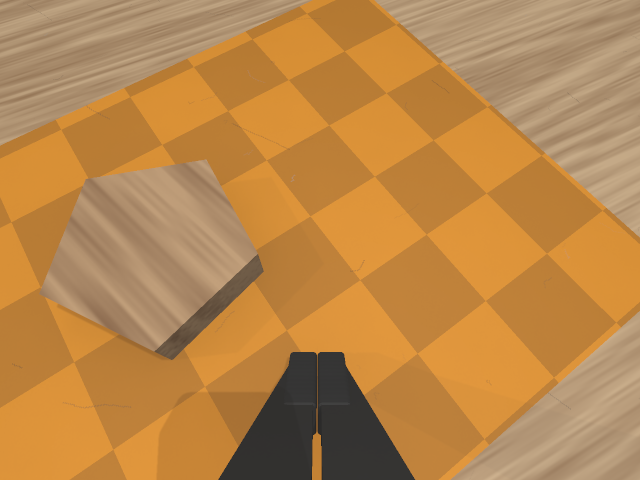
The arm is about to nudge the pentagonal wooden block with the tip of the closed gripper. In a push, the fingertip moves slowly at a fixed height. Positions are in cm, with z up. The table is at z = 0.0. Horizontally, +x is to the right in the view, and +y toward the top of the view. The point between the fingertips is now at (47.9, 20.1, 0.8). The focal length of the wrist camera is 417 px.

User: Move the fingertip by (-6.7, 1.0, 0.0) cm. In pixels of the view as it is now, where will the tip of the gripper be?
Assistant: (137, 336)

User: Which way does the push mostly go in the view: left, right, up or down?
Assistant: left

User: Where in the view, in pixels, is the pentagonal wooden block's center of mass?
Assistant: (158, 251)

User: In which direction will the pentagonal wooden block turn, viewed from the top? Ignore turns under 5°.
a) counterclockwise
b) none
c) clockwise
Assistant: c
